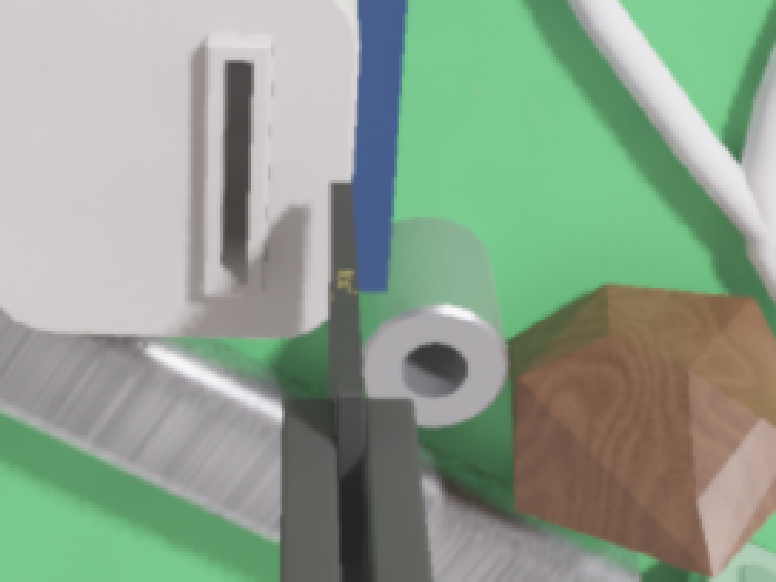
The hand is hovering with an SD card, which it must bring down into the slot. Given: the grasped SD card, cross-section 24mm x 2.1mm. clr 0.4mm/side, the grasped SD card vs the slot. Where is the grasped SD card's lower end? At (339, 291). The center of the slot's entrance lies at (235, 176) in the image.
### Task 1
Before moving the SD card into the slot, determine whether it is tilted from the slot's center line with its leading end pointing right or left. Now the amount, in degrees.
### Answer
0°
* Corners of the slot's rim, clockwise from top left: (223, 59), (254, 60), (247, 285), (218, 284)
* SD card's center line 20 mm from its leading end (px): (345, 425)
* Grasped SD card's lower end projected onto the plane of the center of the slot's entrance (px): (339, 276)

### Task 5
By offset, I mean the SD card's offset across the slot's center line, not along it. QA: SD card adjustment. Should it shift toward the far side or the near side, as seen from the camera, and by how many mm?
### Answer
Near side, 11.1 mm

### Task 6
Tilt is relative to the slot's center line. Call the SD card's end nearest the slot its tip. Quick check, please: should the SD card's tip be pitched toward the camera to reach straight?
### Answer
Yes

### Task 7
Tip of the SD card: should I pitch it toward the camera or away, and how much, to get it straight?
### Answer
Toward, 4°
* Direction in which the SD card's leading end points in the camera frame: [0.00, -0.33, 0.95]
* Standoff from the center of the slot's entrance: 2.5 mm

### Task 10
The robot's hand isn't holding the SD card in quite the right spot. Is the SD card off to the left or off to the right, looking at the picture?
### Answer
It's off to the right.

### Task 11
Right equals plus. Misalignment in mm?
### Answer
10.0 mm

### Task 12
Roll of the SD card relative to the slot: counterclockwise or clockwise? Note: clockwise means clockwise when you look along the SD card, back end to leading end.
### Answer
Counterclockwise
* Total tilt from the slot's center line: 4°
